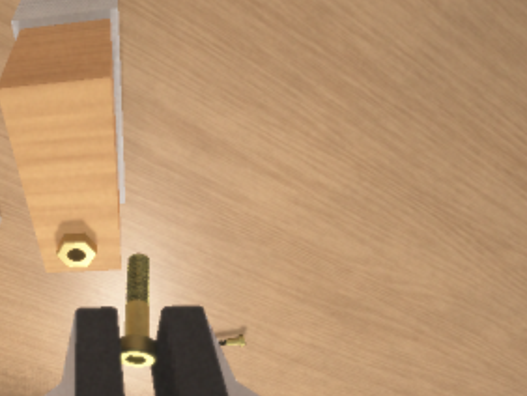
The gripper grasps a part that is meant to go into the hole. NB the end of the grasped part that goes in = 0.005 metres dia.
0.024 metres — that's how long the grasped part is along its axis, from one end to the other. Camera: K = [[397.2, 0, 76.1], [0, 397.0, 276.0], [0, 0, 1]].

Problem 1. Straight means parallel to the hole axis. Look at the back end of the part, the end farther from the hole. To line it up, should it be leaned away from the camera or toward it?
Toward it

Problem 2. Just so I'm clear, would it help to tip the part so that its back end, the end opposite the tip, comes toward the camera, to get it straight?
Yes

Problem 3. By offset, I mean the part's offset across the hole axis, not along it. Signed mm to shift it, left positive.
16 mm

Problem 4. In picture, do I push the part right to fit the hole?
No

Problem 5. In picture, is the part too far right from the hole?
Yes

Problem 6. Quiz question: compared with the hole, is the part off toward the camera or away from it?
Toward it

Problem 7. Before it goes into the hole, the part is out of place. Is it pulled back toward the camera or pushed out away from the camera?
Pulled back

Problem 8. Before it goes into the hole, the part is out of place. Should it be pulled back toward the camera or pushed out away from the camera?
Pushed out

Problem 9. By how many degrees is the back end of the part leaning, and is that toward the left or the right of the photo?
3.5°, toward the left.
